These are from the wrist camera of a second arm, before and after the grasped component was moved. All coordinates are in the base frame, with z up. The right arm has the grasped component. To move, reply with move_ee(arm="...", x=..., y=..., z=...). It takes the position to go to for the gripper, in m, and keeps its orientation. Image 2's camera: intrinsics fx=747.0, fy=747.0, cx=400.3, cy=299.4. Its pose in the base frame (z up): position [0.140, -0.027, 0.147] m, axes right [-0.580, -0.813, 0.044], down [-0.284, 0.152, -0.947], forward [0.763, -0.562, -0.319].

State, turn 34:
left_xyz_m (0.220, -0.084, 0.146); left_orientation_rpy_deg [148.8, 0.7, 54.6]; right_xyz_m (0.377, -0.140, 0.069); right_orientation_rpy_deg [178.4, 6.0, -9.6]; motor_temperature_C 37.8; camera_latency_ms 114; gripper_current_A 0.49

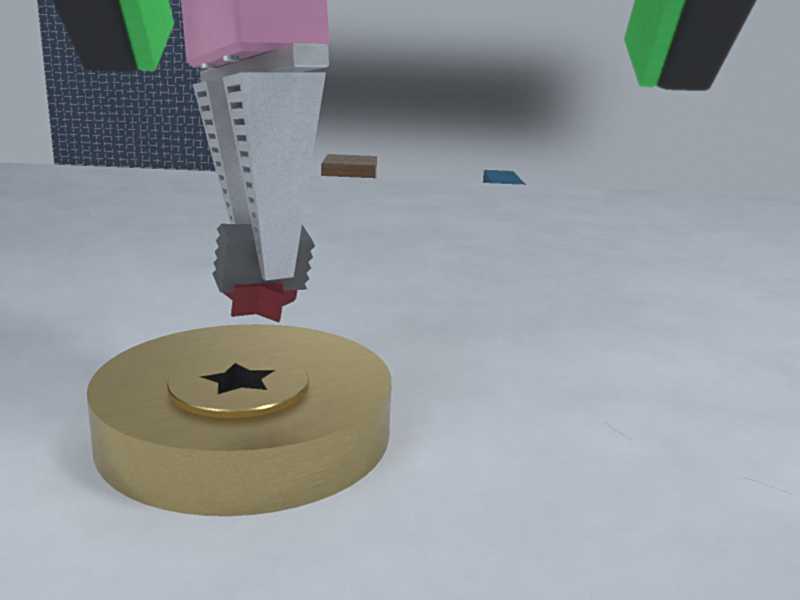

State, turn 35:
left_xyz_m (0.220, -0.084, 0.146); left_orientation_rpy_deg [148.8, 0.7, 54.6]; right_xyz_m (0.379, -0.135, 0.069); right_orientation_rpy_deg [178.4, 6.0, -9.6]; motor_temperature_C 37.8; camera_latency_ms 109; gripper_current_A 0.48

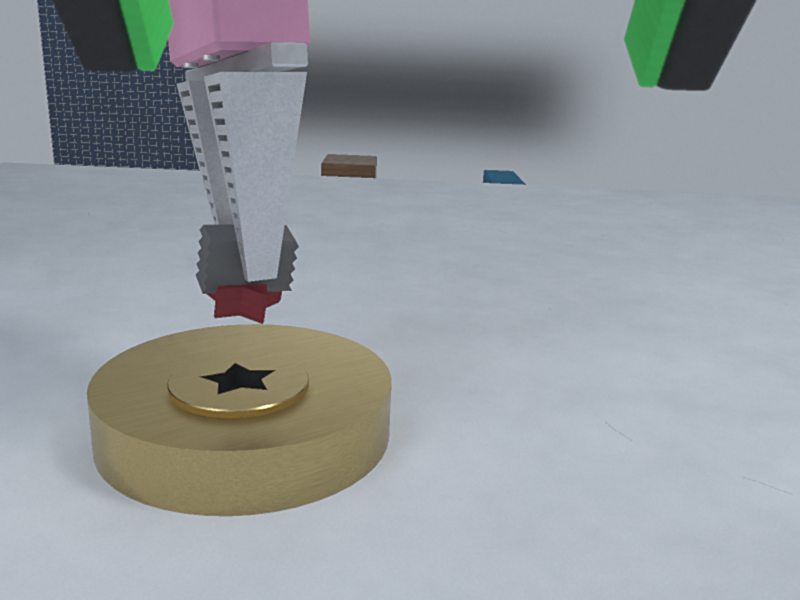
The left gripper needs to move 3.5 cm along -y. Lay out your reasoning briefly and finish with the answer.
Now at (0.220, -0.084, 0.146)
Move by (0.000, -0.035, 0.000)
x: 0.220 + 0.000 = 0.220
y: -0.084 - 0.035 = -0.119
z: 0.146 + 0.000 = 0.146
Answer: move_ee(arm="left", x=0.220, y=-0.119, z=0.146)
